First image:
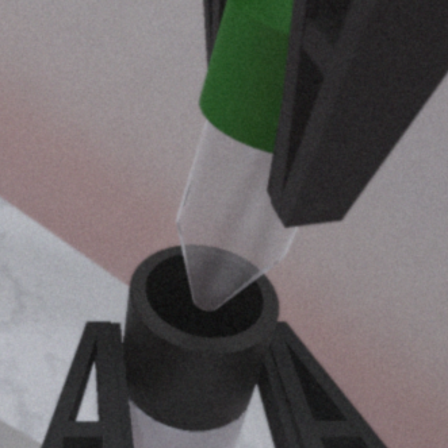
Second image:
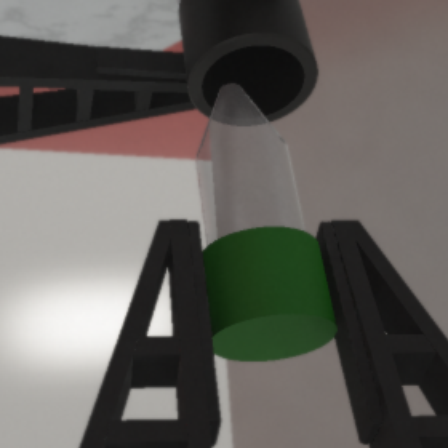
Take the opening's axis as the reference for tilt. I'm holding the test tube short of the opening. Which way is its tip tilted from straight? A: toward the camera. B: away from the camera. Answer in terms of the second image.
A

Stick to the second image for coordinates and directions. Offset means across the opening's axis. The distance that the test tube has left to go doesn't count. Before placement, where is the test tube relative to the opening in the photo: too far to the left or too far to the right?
It's too far to the left.

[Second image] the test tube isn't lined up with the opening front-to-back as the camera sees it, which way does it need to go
back, away from the camera
